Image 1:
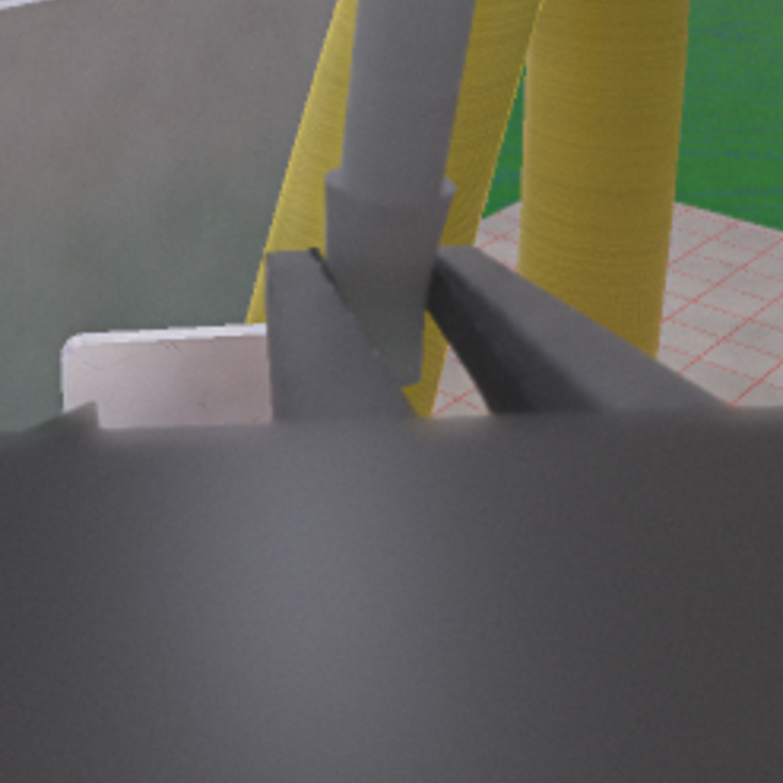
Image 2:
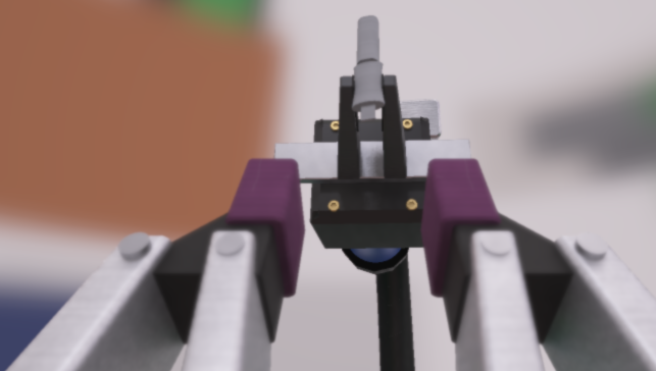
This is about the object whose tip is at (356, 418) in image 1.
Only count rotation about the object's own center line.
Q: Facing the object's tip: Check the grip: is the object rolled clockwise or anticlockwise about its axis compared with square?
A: anticlockwise
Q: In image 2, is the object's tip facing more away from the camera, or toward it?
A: toward
